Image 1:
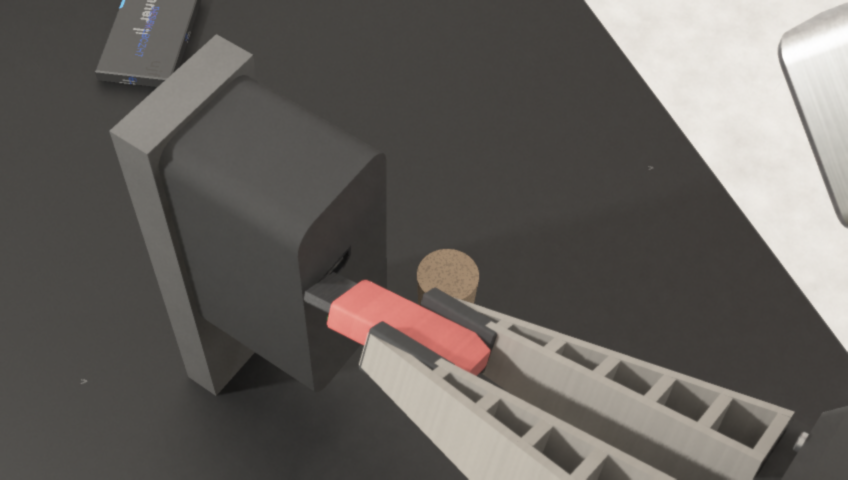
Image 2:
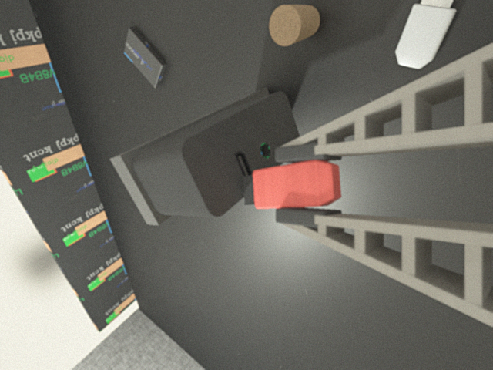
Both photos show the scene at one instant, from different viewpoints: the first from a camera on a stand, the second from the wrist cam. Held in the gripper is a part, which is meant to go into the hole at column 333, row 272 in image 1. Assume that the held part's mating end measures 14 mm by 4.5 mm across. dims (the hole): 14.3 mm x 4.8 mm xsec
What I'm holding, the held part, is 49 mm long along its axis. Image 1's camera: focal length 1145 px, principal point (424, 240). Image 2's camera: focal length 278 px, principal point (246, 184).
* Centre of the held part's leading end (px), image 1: (317, 288)
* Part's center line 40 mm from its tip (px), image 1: (446, 352)
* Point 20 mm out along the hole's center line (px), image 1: (391, 308)
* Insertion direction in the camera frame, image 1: [-0.82, -0.49, 0.30]
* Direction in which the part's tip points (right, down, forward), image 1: [-0.86, -0.40, 0.32]
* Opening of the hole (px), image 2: (244, 166)
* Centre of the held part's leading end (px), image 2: (246, 190)
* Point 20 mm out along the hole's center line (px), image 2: (275, 161)
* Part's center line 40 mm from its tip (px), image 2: (315, 183)
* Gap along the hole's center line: 3.0 mm
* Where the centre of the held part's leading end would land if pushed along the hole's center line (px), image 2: (242, 191)
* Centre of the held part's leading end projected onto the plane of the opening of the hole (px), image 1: (309, 282)
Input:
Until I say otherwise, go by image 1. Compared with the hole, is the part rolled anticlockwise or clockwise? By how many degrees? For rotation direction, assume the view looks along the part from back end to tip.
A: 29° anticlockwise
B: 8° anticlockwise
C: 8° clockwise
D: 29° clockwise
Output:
D
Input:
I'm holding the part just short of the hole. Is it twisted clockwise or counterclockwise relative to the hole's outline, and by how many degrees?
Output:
Clockwise, 29 degrees.
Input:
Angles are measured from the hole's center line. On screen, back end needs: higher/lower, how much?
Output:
Lower, 5°
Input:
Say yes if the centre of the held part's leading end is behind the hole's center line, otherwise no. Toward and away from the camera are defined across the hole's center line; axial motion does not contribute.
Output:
No
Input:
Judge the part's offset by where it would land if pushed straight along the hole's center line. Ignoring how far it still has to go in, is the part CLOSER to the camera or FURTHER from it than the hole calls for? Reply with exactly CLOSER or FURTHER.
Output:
CLOSER
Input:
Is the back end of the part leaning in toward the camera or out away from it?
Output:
toward
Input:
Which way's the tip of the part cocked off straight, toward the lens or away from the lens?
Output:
Away
